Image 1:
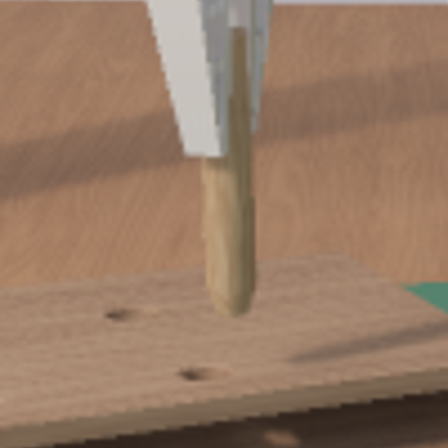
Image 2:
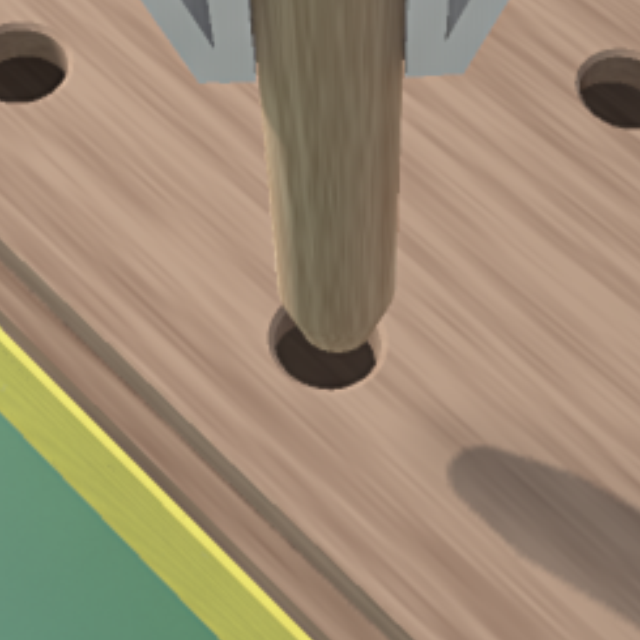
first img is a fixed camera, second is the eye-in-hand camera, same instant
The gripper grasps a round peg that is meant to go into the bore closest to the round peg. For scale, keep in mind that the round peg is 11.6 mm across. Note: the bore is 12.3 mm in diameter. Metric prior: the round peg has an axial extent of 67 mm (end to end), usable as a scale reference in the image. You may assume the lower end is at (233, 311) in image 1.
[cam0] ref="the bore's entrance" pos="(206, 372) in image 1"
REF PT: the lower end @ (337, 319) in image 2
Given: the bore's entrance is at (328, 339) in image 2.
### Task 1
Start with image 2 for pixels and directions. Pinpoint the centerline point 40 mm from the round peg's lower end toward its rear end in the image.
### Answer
(330, 58)
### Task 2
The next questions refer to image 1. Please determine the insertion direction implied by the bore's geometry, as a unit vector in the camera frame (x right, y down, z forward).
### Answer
[-0.02, 0.99, 0.13]
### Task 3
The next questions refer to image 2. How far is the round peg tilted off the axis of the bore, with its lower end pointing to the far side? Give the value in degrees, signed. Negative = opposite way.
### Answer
+1
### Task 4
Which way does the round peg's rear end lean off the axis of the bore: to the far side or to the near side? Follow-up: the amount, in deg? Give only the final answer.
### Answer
near side, 1°
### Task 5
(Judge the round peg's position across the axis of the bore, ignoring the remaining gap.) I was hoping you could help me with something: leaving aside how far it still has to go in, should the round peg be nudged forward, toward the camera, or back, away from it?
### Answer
back
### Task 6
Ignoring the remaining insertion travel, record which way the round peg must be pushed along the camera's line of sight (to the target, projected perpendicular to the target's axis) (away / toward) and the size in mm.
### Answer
Away, 7 mm
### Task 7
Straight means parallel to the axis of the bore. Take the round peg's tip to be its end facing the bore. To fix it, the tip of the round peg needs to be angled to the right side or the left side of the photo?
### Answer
It needs to be angled to the left side.
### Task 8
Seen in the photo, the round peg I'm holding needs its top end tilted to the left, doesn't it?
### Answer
No
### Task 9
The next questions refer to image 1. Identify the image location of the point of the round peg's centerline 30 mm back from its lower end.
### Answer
(228, 188)
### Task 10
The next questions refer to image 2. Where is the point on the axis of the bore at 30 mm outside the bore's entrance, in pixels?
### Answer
(352, 181)
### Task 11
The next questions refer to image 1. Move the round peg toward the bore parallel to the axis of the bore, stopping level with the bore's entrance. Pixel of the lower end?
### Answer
(232, 375)
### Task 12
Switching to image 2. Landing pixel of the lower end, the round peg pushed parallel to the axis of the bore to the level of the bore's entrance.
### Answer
(326, 391)
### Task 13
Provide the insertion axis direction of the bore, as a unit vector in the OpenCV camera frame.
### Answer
[-0.06, 0.53, 0.84]
